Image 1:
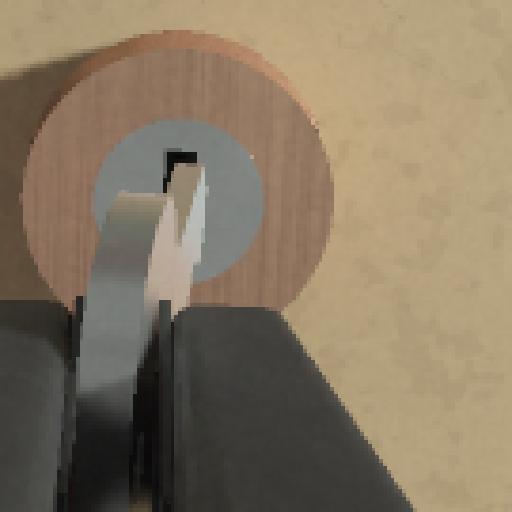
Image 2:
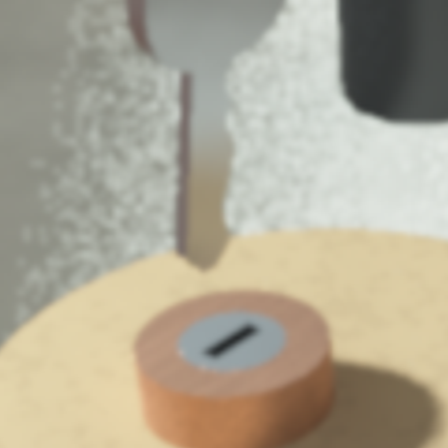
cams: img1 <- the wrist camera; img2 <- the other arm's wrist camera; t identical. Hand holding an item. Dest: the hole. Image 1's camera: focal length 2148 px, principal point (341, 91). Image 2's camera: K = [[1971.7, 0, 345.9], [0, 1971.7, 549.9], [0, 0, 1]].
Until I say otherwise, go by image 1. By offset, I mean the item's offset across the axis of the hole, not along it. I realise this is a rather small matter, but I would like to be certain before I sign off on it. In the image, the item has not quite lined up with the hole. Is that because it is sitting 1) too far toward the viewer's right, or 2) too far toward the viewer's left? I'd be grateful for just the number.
1

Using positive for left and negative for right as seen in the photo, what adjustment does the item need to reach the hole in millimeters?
+0.9 mm

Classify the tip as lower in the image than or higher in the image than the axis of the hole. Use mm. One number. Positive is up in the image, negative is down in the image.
+2.8

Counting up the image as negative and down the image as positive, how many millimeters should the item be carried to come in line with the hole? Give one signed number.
+2.8 mm

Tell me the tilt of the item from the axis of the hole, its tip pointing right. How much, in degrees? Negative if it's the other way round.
+7

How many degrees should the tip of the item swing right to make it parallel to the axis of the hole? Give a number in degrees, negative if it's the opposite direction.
-7

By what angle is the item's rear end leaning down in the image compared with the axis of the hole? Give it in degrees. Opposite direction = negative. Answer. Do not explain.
+4

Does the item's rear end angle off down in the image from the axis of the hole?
Yes

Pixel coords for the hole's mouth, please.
(178, 202)

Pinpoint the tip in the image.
(191, 204)

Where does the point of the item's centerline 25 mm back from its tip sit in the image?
(156, 317)

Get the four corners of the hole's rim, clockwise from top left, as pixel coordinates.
(165, 149), (196, 151), (192, 253), (160, 252)

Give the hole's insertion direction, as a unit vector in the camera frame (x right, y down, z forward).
[-0.09, -0.18, 0.98]

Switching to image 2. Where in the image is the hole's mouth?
(232, 341)

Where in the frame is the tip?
(203, 266)

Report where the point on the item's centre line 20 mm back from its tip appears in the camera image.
(208, 125)

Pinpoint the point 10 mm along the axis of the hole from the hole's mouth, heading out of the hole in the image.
(225, 275)

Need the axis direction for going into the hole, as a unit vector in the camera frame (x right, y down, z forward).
[0.06, 0.78, 0.62]

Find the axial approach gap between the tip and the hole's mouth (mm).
12.4

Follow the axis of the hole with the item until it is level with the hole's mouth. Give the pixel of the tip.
(213, 348)

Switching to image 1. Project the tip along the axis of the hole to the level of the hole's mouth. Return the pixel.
(188, 169)

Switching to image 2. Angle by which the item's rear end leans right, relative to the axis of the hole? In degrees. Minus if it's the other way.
+7

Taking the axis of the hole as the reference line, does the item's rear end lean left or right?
Right

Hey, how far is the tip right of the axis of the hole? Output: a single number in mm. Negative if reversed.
-2.6

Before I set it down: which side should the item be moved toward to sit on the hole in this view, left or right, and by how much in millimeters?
Right, 2.6 millimeters
